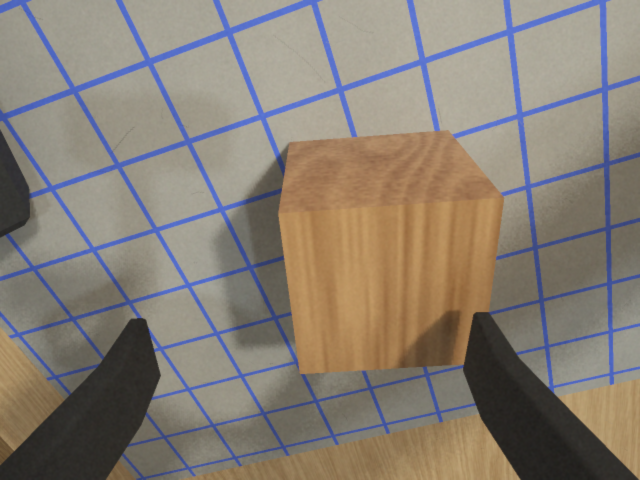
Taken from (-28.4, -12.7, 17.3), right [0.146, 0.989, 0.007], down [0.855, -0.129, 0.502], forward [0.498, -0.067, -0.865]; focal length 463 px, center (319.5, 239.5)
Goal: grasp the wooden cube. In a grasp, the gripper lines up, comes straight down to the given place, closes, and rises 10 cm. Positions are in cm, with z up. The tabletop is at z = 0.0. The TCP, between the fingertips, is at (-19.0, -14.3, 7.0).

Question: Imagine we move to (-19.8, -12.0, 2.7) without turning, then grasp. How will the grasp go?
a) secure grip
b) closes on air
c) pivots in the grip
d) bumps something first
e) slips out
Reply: a
